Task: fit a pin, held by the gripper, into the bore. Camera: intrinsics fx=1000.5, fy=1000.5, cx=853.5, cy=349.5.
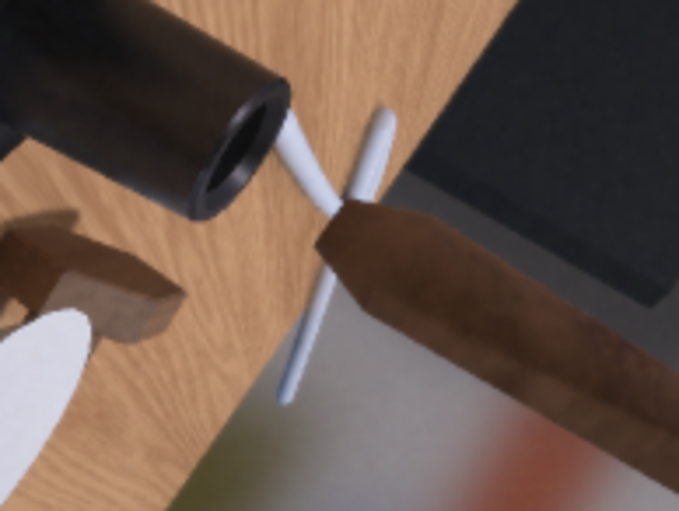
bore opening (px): [245, 152]
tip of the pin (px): [331, 222]
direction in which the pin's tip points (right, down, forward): [-0.75, -0.53, -0.39]
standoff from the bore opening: 10.8 mm
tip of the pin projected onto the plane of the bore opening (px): [190, 145]
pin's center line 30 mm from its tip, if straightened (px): [666, 403]

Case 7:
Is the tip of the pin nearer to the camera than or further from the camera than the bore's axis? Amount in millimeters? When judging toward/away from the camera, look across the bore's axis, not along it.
nearer, 13.9 mm

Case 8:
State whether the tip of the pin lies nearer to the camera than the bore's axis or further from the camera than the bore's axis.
nearer

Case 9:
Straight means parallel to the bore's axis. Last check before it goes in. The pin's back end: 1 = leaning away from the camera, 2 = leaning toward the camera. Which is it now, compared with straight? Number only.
1
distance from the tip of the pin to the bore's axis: 14.0 mm
